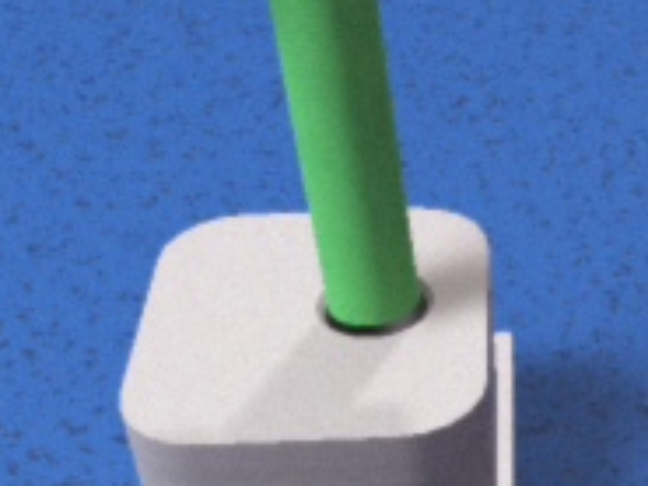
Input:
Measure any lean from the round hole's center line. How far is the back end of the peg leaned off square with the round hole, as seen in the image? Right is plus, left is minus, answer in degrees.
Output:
-2°
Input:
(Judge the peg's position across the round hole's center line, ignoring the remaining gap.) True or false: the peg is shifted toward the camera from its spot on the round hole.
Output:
True
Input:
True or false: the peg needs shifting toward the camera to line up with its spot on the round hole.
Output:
False
